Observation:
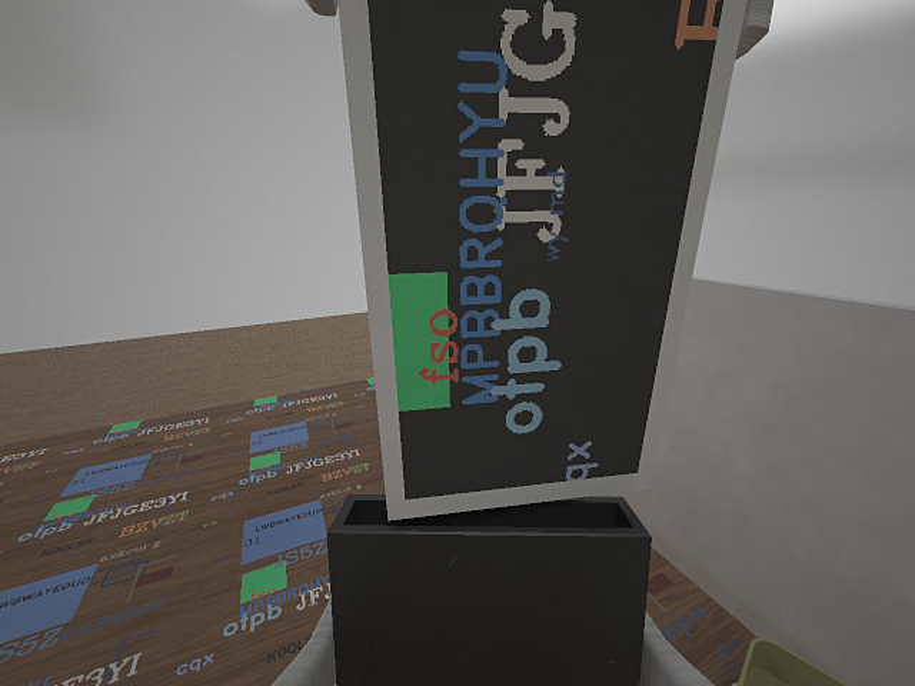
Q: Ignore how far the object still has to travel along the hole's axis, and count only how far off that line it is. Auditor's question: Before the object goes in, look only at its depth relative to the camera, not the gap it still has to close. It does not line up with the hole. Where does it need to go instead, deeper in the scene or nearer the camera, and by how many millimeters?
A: Nearer the camera, 4 mm
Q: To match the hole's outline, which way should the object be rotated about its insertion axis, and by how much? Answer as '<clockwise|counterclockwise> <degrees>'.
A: clockwise 10
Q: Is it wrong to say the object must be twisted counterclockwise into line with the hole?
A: Yes
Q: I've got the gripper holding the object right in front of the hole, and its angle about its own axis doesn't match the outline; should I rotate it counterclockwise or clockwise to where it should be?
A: Rotate it 10° clockwise.
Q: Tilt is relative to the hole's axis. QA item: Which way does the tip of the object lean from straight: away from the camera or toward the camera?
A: The tip leans 11° away from the camera.
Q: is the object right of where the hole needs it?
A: yes
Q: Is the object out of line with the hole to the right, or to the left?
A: right
